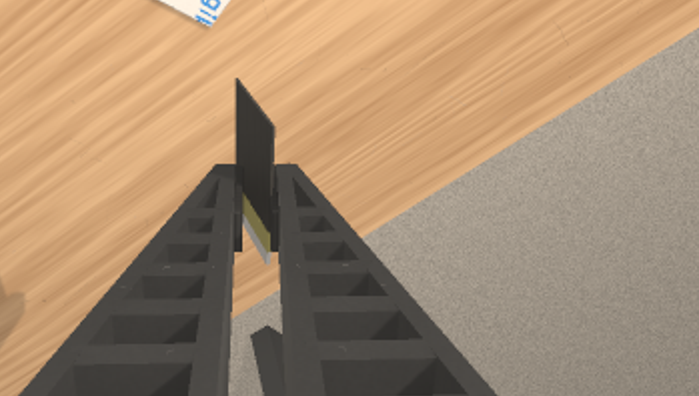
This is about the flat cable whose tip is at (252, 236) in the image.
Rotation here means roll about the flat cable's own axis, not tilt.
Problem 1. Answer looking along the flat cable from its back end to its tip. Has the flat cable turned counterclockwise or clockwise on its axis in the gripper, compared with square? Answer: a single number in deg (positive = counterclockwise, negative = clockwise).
25
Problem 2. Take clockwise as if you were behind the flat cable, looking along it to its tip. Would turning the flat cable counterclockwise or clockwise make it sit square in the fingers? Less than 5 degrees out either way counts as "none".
clockwise
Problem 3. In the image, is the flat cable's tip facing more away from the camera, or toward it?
away
